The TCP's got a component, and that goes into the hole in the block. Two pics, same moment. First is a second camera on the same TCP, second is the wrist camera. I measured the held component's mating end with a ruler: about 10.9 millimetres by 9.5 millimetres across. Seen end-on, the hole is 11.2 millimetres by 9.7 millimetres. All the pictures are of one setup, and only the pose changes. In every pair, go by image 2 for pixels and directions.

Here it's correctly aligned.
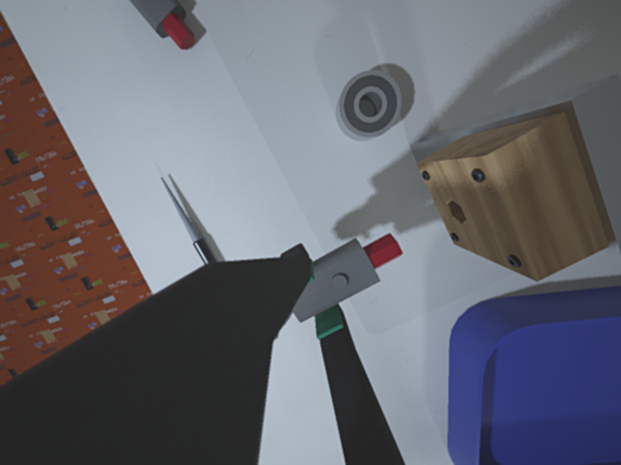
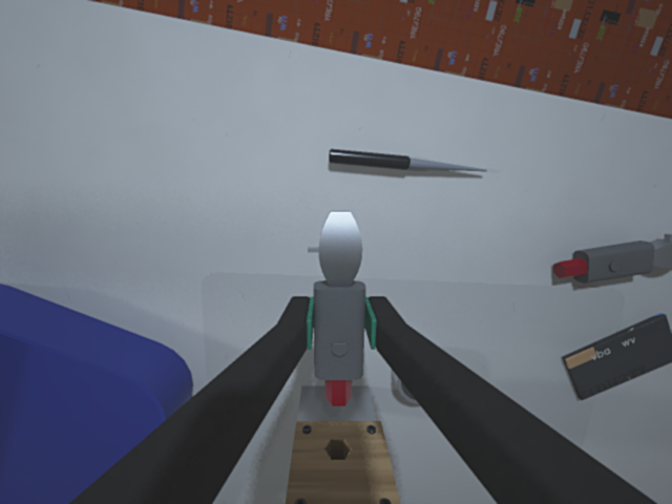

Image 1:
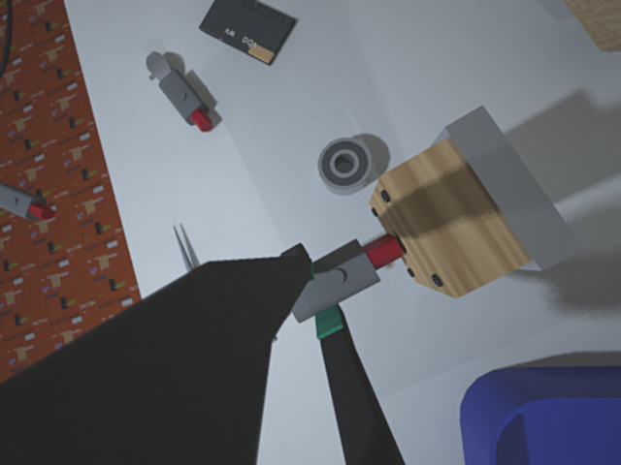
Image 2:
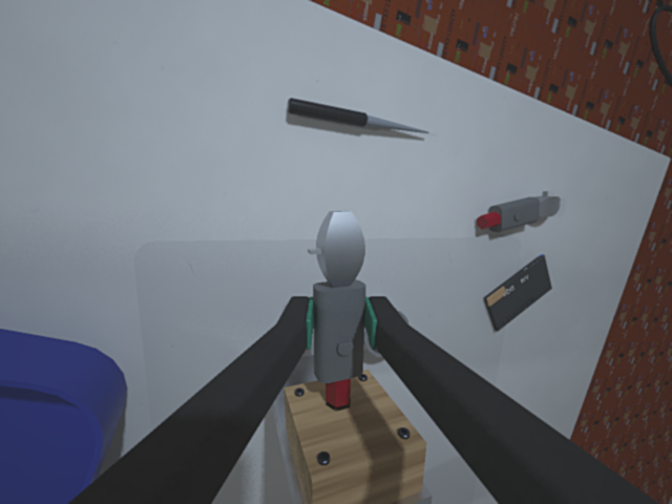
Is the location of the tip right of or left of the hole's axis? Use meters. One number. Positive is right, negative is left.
0.0000
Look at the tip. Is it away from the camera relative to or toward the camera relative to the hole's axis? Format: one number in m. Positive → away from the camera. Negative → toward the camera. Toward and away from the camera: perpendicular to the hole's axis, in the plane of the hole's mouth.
-0.0001
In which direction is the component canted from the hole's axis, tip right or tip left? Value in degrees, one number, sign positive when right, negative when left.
0
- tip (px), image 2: (338, 398)
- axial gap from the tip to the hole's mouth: 0.0014 m

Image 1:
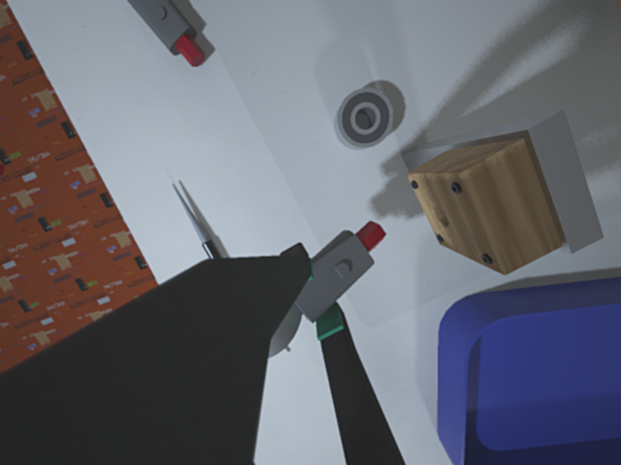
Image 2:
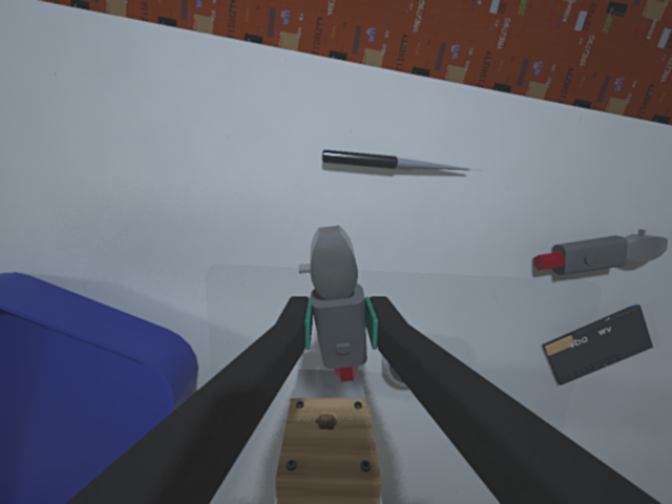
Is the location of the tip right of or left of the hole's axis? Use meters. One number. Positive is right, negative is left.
0.0090
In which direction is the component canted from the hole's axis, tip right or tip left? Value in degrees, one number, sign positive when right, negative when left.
5
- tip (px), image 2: (346, 372)
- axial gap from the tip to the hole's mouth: 0.0268 m

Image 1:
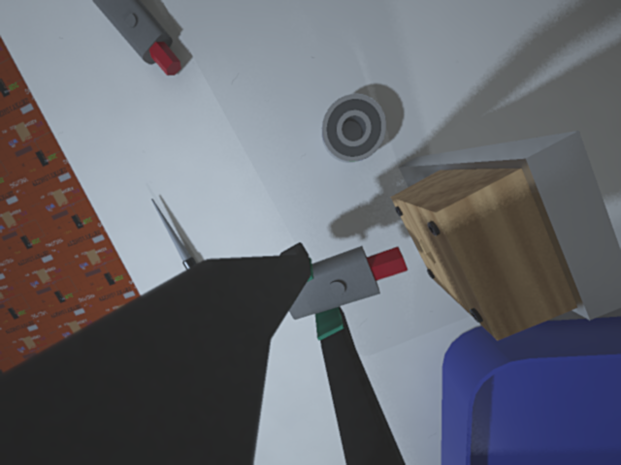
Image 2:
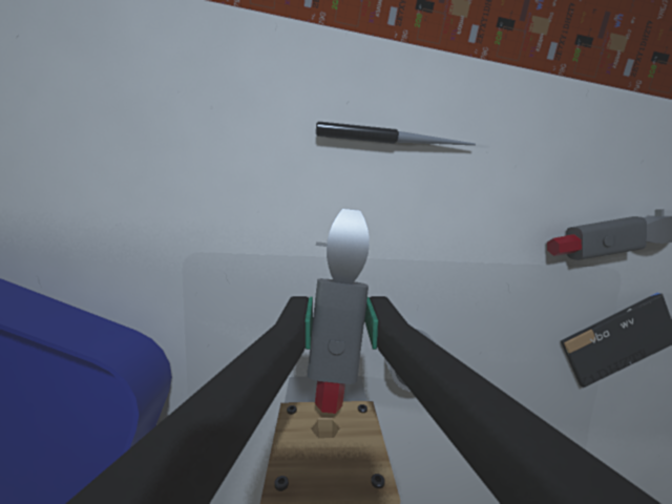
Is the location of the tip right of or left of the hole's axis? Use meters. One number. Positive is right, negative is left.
0.0012
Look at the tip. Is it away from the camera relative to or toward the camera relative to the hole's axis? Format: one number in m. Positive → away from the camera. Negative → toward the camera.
0.0011
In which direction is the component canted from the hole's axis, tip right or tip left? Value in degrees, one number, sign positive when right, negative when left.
-6
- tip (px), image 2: (328, 405)
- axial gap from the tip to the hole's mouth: 0.0086 m
